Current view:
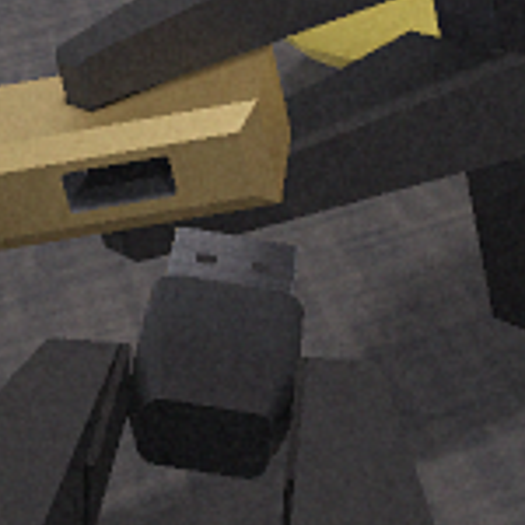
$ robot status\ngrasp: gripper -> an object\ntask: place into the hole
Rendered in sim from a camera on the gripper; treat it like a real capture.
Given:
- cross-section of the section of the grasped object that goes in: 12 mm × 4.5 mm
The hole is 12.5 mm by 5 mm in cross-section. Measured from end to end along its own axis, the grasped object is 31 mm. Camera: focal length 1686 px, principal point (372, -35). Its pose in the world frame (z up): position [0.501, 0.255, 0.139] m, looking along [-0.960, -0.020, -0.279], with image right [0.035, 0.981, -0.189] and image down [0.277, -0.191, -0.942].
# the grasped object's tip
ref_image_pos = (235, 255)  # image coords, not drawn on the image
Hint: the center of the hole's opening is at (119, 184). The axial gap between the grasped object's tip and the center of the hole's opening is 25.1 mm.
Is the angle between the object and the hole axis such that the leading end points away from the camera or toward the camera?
Toward

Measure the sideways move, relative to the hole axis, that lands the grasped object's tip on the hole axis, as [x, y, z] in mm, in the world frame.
[-0.8, -15.9, -0.8]

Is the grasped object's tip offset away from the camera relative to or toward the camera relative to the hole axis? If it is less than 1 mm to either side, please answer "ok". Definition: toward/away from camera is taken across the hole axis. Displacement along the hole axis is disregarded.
Toward

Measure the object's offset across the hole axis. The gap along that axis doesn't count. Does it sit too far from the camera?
No.
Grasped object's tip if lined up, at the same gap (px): (79, 289)

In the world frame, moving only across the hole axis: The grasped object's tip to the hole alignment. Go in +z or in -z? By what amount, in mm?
-z, 0.8 mm

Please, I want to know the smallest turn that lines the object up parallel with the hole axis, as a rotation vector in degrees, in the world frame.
[0, -2, 0]
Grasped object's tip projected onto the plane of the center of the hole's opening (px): (255, 154)

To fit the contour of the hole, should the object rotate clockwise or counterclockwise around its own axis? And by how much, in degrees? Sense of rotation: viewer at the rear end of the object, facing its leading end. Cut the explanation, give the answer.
Counterclockwise, 21°

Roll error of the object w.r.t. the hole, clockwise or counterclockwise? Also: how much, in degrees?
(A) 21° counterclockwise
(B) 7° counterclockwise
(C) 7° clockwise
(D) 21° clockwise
D
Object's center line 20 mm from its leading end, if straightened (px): (214, 359)

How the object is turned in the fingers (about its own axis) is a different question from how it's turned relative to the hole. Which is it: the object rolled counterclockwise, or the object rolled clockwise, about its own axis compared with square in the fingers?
Clockwise
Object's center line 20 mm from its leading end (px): (216, 366)
